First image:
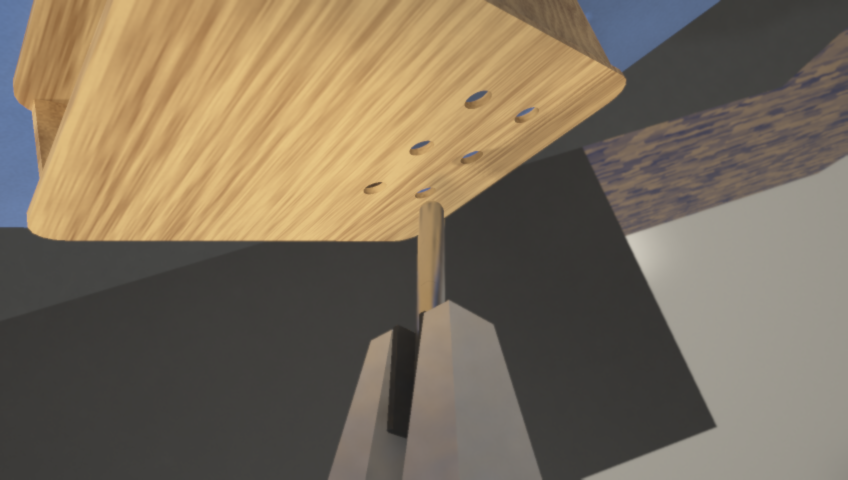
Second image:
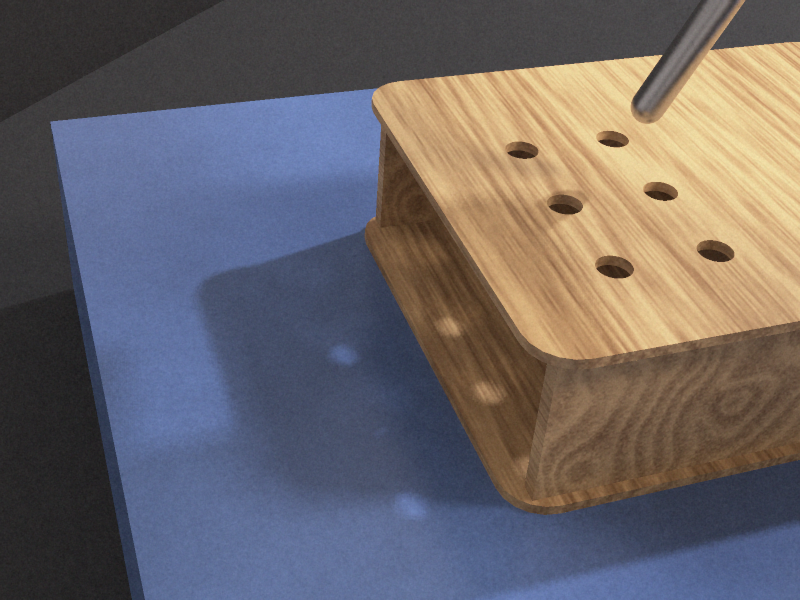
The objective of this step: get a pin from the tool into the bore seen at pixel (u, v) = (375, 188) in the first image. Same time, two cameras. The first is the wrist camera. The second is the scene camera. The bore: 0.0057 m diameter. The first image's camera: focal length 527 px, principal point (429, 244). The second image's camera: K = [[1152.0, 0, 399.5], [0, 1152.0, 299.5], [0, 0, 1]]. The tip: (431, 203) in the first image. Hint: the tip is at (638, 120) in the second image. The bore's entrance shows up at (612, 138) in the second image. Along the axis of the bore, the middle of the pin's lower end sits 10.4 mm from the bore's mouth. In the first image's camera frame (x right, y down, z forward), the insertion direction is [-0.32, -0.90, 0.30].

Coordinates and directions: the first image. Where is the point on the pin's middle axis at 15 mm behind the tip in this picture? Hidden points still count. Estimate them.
(431, 258)

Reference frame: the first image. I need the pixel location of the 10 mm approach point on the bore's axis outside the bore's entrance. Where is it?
(387, 226)

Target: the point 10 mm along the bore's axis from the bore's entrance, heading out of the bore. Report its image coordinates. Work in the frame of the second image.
(622, 86)

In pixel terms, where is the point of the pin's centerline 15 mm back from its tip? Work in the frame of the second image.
(695, 39)

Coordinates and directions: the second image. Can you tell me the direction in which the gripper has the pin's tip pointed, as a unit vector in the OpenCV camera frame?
[-0.49, 0.76, 0.43]

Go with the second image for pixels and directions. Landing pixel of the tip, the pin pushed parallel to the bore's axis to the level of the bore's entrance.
(626, 176)

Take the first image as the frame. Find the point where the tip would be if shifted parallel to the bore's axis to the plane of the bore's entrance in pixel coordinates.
(416, 163)

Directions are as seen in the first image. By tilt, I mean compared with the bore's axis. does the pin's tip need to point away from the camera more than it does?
no

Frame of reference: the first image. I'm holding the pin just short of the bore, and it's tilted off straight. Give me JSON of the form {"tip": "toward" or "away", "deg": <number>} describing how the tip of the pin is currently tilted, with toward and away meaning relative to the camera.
{"tip": "away", "deg": 22}

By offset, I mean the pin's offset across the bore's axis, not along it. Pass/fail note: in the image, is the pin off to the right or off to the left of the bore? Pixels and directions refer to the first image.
Off to the right

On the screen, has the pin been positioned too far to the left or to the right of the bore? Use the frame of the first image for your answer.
It has been positioned too far to the right.

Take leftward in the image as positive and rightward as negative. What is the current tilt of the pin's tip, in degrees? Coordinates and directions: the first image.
-16°

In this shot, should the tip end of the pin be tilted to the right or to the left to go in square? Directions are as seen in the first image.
It should be tilted to the left.

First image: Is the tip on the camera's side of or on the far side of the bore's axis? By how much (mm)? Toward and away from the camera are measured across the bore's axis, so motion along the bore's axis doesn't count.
5 mm to the camera's side

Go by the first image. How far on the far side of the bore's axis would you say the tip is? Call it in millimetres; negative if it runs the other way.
-5

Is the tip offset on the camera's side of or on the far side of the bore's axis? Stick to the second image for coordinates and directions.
camera's side
